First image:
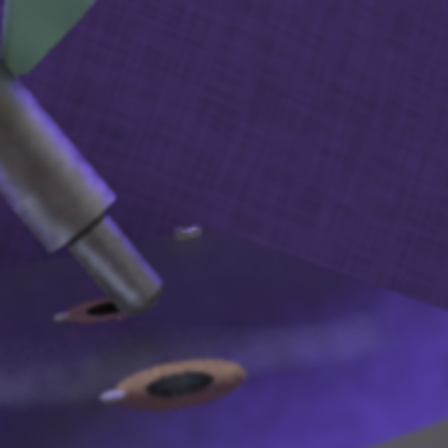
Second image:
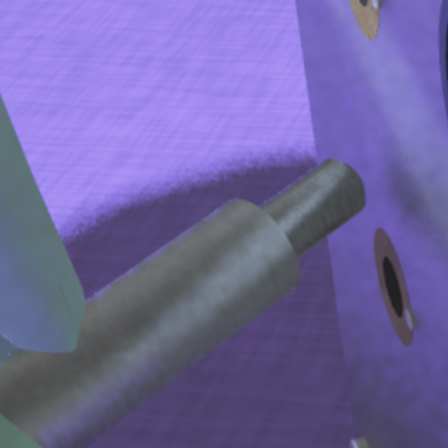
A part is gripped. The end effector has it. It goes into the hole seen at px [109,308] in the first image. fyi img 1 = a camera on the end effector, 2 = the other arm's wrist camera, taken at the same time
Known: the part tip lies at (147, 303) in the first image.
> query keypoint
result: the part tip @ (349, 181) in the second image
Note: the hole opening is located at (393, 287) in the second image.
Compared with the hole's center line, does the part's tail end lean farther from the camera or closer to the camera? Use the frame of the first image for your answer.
farther

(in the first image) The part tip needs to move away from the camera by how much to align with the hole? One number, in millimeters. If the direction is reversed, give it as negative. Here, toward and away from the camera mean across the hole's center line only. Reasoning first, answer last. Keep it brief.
The first image: tip at (147, 303), hole at (109, 308)
The second image: tip at (349, 181), hole at (393, 287)
Let g be the gap along the axis, d the offset away from the first image's camera, and s the offset to the right in the first image
s ≈ 4.3 mm
In the first image it looks -0.2 mm out along the axis: 0.97 g + 0.25 d - 0.01 s = -0.2
In the second image it looks -10.1 mm across the axis (down is positive): 0.73 d - 0.68 s = -10.1
Solving: g = 2.4 mm, d = -9.8 mm
So: 9.8

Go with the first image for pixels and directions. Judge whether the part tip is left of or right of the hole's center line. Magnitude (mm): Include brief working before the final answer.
Tip at (147, 303), hole at (109, 308)
Gap along the axis ≈ 2.3 mm
Pushed straight in, it lands at (150, 323)
Its miss has a component of 37.9 px right
Scale that way ≈ 8.84 px/mm
Offset = 37.9 / 8.84 = 4.3 mm
So: right, 4.3 mm

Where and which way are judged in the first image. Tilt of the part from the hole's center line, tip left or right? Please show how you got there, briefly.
Tip at (147, 303)
20 mm back along its center line: (28, 159)
If it were straight, that would be at (116, 117)
The difference has a component of 93.7 px left
At about 9.48 px/mm, that's 93.7 / 9.48 = 9.9 mm
Its tail end leans asin(9.9 / 20) = 30° that way, so its tip points right
So: right

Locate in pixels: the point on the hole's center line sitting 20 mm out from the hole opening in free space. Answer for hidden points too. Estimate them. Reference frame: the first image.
(81, 142)

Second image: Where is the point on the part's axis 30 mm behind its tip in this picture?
(88, 371)

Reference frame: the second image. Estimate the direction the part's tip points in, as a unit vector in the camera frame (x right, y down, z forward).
[0.60, -0.57, 0.56]

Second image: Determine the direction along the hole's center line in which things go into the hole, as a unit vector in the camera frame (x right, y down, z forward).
[0.92, -0.25, 0.31]

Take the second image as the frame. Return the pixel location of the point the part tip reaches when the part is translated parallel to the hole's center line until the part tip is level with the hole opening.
(373, 175)
